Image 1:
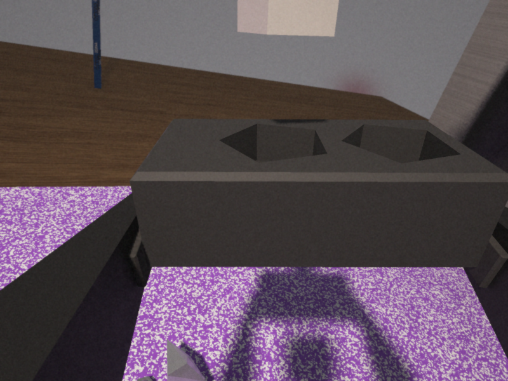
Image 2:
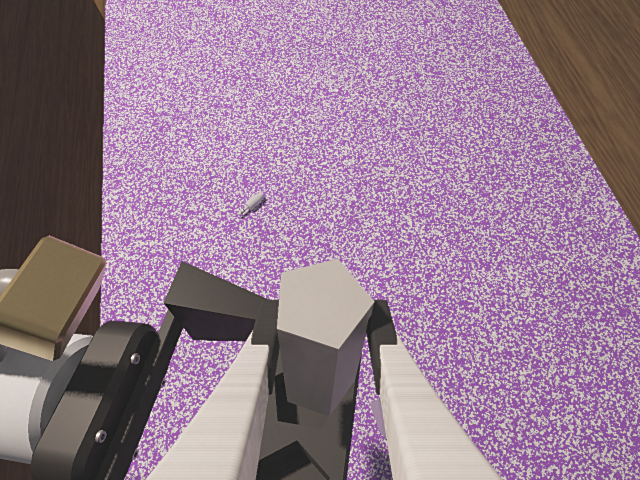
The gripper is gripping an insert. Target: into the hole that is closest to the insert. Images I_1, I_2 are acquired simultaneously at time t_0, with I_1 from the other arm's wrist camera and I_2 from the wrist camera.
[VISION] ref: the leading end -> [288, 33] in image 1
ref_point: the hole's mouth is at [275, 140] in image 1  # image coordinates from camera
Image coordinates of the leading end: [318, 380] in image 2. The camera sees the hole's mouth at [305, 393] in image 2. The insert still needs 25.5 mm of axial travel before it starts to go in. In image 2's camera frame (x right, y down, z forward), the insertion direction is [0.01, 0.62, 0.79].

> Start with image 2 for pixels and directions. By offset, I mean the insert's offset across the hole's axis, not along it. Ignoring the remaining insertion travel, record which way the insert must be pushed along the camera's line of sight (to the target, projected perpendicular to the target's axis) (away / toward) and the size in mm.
Away, 4 mm
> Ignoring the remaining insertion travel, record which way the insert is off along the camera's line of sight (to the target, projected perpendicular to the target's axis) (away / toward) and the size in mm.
Toward, 4 mm
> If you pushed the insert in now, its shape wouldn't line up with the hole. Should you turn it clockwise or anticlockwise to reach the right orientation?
Turn it anticlockwise.
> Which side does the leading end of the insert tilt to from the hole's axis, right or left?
left
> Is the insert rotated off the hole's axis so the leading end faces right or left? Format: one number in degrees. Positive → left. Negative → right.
2
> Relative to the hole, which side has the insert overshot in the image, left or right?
Right
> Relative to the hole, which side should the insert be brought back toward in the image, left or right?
Left
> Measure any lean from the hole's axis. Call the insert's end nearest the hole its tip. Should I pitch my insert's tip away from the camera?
No.
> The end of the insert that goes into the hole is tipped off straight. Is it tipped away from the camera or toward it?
away
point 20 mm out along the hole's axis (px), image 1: [278, 61]
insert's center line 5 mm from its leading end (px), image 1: [290, 10]
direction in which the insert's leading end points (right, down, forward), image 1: [-0.03, 0.89, 0.46]
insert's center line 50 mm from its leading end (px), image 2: [321, 318]
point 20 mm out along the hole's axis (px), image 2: [303, 375]
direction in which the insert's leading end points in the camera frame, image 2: [-0.03, 0.59, 0.81]
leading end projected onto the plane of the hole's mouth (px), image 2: [319, 402]
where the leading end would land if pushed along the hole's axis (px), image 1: [283, 133]
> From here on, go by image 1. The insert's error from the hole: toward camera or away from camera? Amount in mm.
Away from camera, 6 mm.
